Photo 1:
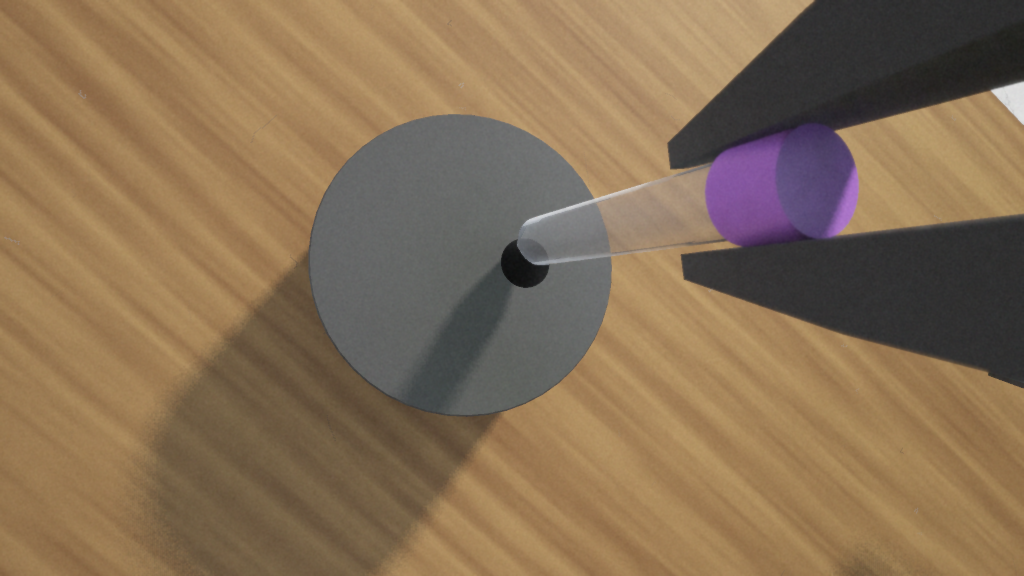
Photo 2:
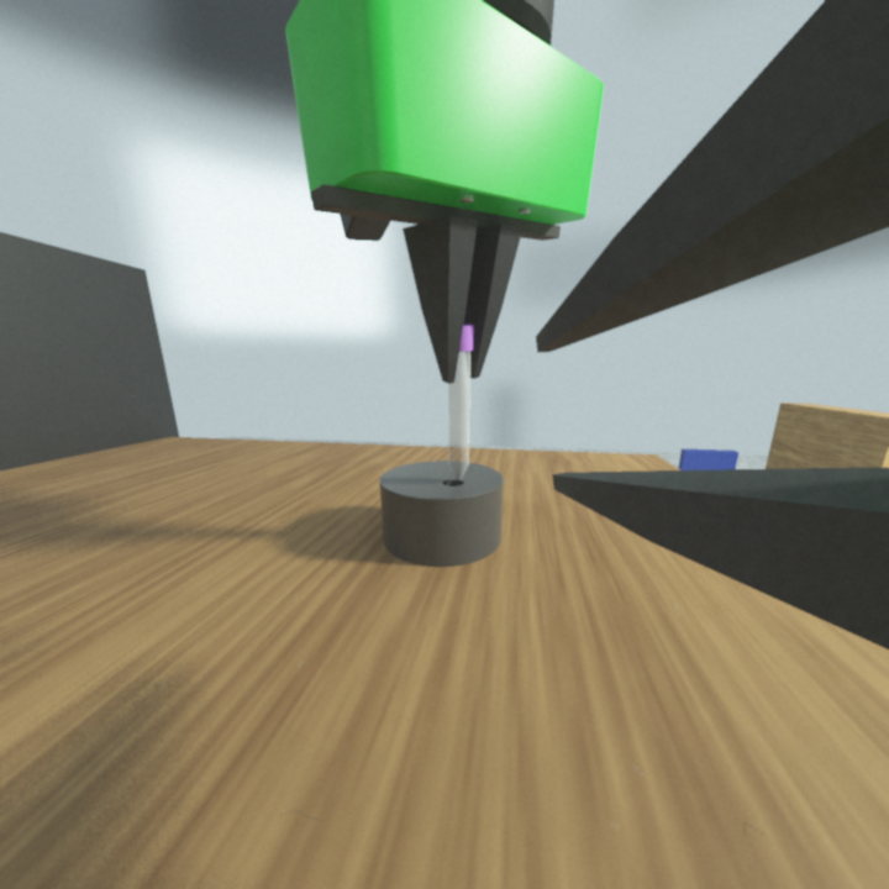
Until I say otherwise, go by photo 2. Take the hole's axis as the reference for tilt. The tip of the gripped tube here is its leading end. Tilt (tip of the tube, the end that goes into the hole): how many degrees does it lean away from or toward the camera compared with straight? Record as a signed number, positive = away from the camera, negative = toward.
11°
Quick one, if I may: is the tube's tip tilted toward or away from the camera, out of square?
Away
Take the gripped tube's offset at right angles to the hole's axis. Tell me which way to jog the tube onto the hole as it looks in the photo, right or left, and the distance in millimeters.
Left, 3.4 millimeters
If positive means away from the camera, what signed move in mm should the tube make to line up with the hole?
-3.3 mm
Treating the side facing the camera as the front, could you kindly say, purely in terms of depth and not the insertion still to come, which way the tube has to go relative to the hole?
Toward the front
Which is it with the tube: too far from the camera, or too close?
Too far from the camera, 3.3 mm.
